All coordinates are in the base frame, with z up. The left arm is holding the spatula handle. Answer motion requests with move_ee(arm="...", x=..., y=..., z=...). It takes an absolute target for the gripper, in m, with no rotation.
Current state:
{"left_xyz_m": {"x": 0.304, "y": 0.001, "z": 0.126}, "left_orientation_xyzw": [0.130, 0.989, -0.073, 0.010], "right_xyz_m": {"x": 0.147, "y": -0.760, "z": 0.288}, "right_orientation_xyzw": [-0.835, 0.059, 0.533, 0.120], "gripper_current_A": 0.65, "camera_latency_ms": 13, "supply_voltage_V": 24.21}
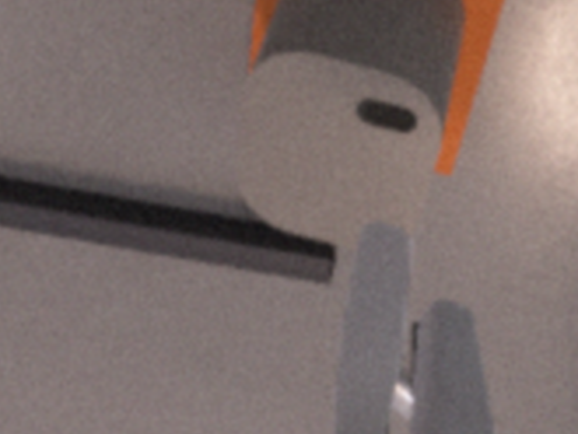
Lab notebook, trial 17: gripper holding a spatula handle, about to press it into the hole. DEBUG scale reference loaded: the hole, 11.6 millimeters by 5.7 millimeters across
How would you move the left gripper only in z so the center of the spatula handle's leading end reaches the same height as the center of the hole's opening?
move_ee(arm="left", x=0.304, y=0.001, z=0.099)
